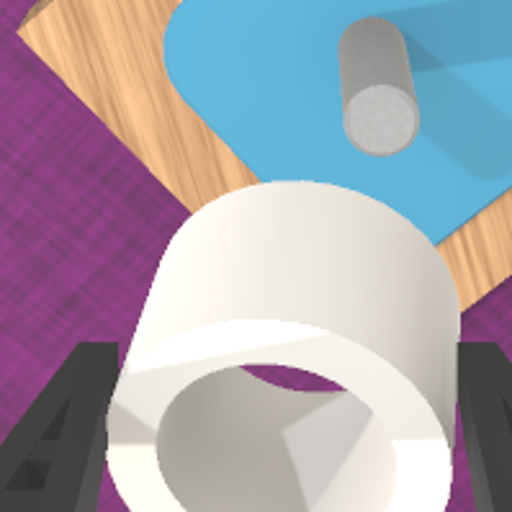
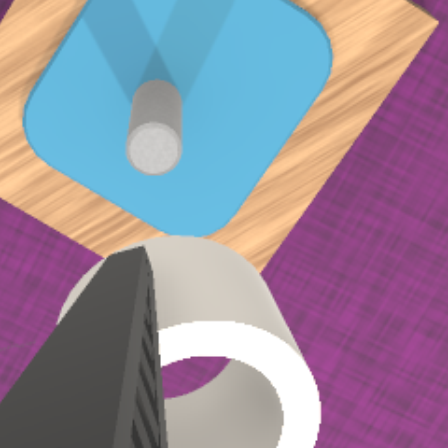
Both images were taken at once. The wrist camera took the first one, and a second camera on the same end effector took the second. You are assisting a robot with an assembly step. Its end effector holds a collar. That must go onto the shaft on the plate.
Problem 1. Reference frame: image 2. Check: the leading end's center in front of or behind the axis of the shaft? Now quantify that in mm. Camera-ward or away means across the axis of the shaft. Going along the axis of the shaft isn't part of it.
9.3 mm behind

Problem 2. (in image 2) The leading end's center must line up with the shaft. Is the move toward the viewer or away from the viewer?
toward

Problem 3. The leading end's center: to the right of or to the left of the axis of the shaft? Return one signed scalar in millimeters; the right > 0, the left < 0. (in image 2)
3.2

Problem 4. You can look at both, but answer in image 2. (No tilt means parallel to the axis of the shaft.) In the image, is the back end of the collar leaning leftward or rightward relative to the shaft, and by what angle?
Rightward, 11°

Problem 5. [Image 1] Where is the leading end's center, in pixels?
(306, 308)

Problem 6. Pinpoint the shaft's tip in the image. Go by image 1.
(382, 123)

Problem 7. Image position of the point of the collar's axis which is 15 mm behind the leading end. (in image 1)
(284, 415)

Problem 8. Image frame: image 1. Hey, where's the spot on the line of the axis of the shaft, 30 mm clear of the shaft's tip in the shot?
(396, 228)

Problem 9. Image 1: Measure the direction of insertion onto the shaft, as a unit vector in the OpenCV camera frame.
[0.00, -0.26, 0.97]

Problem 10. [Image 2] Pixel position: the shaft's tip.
(153, 150)

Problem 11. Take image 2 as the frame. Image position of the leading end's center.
(166, 333)

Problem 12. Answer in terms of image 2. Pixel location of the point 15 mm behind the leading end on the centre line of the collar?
(188, 402)

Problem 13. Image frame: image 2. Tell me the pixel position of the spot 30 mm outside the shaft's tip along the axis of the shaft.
(148, 217)

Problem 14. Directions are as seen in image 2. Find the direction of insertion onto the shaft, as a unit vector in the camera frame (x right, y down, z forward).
[0.00, -0.26, 0.97]

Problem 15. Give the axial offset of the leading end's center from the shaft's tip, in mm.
47.4

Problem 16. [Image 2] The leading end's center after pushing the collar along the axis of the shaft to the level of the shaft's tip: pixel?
(169, 201)

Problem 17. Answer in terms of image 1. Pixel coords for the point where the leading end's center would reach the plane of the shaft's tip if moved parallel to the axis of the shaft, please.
(305, 123)
